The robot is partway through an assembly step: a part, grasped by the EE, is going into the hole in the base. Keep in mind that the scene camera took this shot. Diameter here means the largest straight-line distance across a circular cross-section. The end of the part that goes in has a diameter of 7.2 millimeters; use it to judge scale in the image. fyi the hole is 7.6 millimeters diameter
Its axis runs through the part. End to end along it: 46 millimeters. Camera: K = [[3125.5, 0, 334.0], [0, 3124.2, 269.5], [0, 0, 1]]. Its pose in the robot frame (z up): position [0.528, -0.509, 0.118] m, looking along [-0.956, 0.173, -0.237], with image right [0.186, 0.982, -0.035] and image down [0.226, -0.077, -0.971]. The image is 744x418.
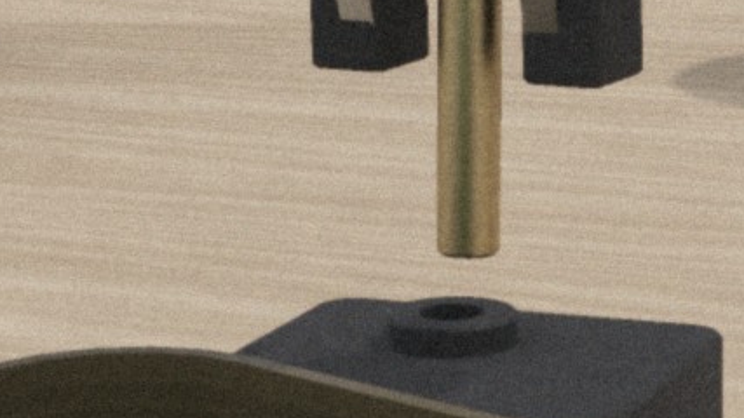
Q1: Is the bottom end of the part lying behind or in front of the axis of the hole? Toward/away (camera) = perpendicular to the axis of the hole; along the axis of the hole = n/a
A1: in front

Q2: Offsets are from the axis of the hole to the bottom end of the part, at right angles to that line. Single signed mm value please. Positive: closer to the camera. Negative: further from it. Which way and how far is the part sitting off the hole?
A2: 2.8

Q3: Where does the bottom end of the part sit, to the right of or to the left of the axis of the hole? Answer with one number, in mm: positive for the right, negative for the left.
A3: 2.0

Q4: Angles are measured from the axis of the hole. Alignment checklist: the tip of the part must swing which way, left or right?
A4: right

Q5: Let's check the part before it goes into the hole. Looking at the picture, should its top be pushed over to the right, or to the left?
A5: Left

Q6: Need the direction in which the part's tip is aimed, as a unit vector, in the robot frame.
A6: [0.02, -0.04, -1.00]

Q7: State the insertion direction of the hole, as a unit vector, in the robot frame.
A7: [0.00, 0.00, -1.00]

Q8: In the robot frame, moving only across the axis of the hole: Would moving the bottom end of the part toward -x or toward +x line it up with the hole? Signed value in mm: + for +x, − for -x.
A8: -3.1

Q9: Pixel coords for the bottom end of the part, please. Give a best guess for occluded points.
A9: (467, 253)

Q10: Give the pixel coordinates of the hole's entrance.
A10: (451, 311)

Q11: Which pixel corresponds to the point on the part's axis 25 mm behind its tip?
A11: (469, 31)

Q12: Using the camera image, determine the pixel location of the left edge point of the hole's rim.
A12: (418, 312)

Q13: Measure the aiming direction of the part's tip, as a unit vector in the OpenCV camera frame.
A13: [0.00, 0.98, 0.21]

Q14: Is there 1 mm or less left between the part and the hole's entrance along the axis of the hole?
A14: no

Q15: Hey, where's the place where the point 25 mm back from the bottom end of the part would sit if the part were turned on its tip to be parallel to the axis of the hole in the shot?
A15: (462, 32)

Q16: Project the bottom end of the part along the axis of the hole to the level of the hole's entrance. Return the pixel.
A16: (469, 317)
